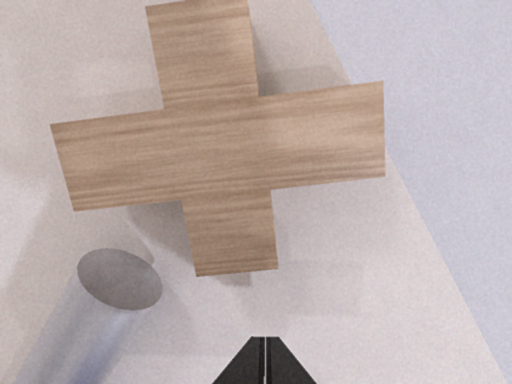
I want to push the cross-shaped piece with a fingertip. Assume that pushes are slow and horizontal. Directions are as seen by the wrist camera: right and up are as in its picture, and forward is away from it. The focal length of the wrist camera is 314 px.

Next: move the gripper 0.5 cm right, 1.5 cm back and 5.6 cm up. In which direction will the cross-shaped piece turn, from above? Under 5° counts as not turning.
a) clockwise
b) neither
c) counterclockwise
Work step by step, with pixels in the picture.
The push goes from (265, 341) to (283, 182).
In the picture, it goes mostly up.
The center of mass is at (224, 145).
The push's line passes right of the center of mass.
Pushing up, right of the center of mass, turns it counterclockwise.
Answer: c
